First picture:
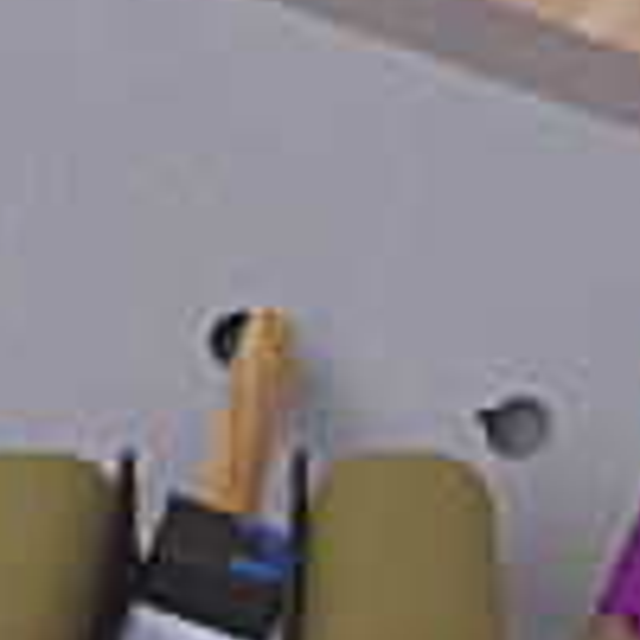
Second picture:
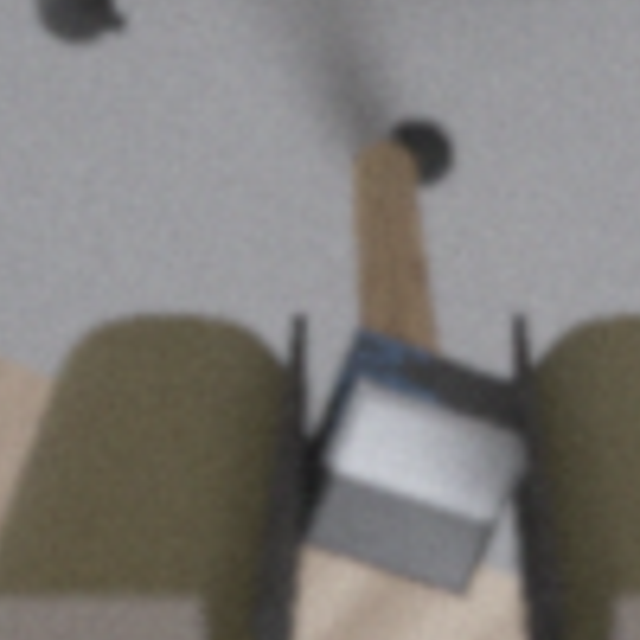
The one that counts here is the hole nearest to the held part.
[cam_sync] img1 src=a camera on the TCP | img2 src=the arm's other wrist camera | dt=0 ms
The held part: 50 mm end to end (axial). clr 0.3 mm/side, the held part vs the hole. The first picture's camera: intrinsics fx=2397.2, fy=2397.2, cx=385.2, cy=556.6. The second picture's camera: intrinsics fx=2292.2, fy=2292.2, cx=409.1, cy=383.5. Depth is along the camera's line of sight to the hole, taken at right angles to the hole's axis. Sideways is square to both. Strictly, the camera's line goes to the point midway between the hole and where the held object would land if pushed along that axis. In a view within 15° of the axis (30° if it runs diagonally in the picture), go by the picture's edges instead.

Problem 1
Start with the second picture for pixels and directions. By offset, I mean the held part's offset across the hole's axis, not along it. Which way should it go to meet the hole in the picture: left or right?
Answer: Right
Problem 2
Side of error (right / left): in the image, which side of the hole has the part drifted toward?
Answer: Left
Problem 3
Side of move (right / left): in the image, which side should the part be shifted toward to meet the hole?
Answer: Right
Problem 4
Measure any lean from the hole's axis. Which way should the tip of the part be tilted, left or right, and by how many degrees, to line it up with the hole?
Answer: Right, 10 degrees
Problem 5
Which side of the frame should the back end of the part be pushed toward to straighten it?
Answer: Left
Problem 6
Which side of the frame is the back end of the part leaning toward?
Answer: Right
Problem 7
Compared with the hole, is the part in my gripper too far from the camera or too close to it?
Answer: It's too far from the camera.
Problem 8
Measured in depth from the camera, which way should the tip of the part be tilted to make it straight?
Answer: Toward the camera
